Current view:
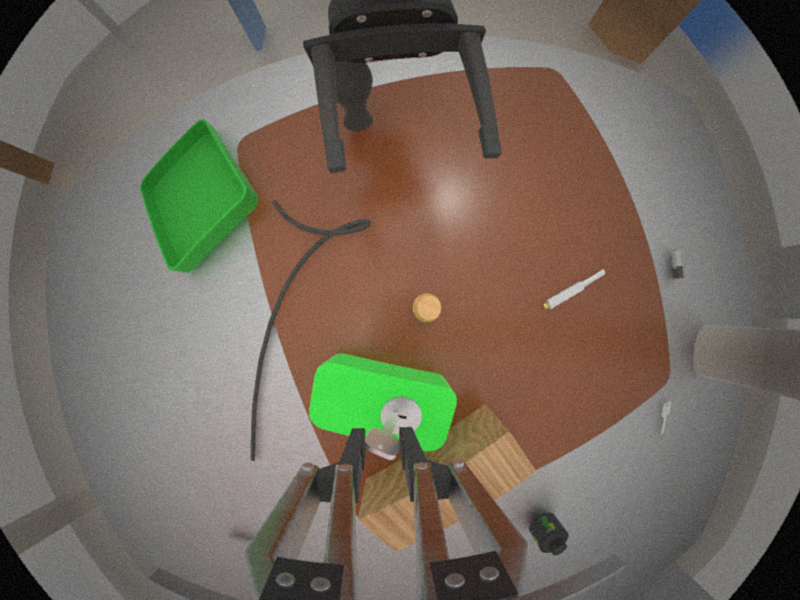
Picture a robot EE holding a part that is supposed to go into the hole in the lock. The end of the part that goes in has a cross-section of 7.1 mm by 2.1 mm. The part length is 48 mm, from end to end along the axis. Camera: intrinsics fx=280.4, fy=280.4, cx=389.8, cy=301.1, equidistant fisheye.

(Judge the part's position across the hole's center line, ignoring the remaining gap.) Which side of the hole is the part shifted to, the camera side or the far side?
The camera side, 3.4 mm.

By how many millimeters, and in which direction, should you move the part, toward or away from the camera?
3.4 mm away from the camera

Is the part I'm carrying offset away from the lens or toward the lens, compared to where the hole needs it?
It's offset toward the lens.

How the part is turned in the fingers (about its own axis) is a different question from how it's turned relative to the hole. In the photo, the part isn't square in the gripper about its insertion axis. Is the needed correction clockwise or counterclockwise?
Counterclockwise

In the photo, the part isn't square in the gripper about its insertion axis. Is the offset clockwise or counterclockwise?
Clockwise

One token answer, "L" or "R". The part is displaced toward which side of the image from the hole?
L

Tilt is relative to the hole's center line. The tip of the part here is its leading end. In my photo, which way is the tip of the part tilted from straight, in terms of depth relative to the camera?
Toward the camera

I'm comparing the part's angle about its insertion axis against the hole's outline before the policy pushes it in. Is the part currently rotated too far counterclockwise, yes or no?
No.

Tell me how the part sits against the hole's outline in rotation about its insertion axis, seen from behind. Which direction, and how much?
Clockwise, 11 degrees

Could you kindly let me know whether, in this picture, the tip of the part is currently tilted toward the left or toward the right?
The tip is tilted toward the right.

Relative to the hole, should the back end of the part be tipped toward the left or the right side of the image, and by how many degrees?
Toward the right side, 11 degrees

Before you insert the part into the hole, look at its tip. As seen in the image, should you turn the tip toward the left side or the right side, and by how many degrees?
The left side, 11 degrees
